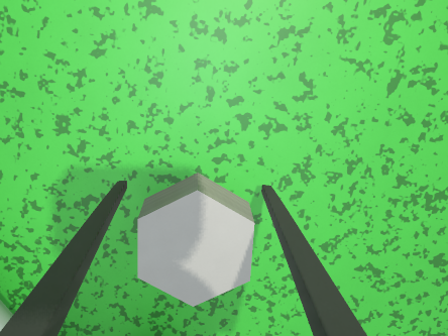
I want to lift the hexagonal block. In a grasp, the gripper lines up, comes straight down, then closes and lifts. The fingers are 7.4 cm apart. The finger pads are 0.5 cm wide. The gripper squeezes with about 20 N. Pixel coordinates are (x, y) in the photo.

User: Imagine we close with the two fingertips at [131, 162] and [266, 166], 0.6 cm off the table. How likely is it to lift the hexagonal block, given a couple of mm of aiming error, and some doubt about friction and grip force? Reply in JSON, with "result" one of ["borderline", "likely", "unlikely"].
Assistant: {"result": "unlikely"}
